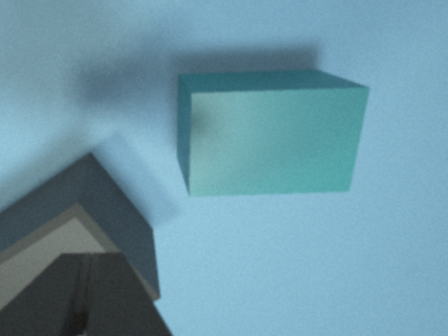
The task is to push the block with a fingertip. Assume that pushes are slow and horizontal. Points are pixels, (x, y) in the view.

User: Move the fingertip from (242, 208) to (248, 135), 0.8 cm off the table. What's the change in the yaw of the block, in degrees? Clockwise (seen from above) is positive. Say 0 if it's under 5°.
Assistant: 0
